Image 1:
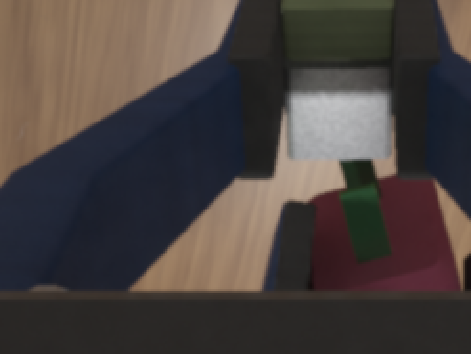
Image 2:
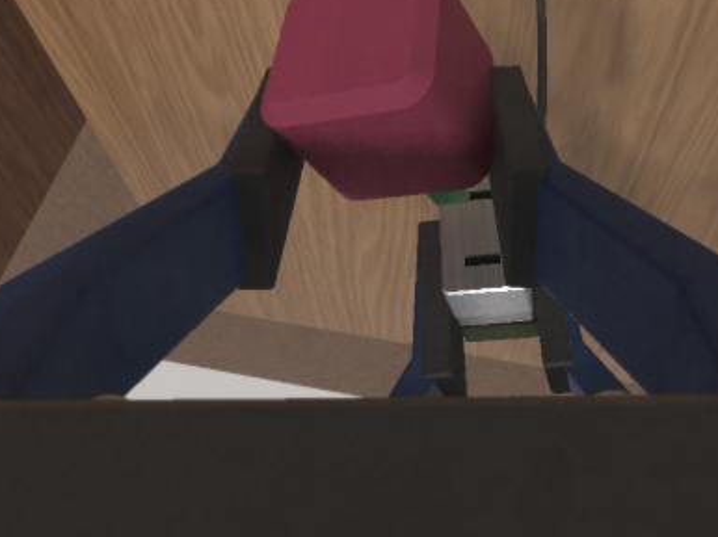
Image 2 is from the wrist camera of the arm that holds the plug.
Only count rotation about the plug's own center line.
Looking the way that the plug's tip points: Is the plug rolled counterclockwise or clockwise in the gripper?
clockwise
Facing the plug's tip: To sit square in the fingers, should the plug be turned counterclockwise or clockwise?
clockwise
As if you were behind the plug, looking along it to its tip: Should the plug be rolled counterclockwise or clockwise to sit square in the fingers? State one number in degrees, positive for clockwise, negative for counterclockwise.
-5.6
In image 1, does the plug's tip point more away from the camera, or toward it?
toward
